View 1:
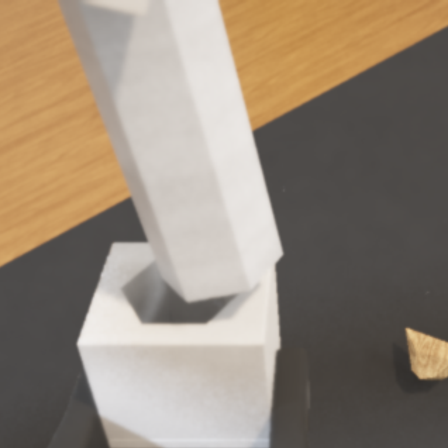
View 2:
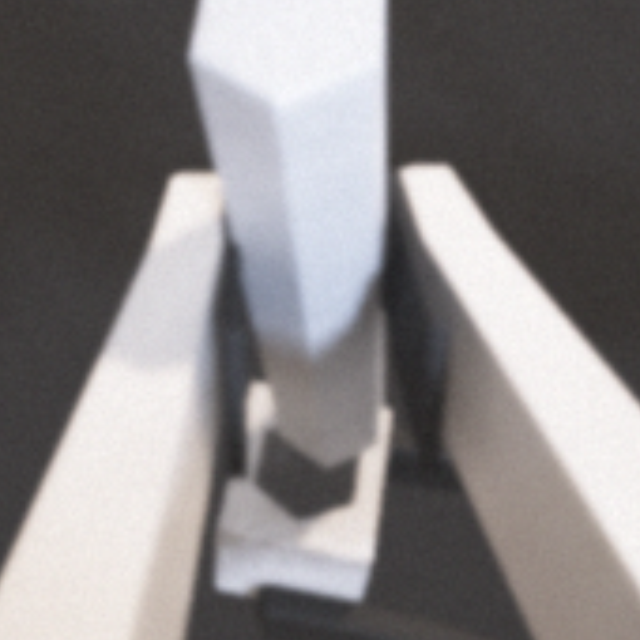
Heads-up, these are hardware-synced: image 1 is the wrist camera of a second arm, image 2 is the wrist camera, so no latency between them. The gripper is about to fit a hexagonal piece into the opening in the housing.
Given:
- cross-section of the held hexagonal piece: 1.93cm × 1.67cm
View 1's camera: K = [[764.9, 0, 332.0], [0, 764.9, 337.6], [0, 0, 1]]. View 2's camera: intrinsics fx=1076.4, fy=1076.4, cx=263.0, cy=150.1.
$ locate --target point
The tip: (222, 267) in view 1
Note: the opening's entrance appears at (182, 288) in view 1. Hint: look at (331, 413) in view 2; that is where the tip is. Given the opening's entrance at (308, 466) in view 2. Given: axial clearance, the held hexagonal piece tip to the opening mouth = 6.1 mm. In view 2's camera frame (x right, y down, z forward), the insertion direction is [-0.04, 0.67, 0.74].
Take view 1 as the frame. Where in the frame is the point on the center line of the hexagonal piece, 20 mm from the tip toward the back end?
(184, 148)
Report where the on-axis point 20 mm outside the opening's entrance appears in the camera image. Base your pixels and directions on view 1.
(163, 182)
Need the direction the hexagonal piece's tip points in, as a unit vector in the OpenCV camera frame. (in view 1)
[0.18, 0.78, 0.60]
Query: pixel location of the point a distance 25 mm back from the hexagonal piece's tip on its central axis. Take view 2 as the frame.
(325, 357)
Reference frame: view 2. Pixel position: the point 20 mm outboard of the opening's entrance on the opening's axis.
(317, 409)
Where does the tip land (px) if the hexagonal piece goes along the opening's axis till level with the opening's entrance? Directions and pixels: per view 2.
(328, 430)
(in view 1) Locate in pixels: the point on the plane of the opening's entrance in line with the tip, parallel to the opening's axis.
(226, 297)
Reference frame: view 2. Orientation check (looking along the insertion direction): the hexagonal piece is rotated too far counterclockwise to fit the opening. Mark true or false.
True
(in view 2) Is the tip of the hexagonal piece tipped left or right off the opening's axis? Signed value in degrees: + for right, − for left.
6
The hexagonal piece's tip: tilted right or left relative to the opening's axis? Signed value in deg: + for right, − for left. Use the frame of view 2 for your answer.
6
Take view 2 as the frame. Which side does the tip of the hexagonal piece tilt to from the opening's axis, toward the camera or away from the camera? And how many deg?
10 degrees away
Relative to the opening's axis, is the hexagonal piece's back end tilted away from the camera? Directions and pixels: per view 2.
No
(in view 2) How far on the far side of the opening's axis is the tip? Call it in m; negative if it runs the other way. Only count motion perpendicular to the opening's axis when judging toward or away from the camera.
0.0074
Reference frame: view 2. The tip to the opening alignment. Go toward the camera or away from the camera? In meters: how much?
0.0074 m toward
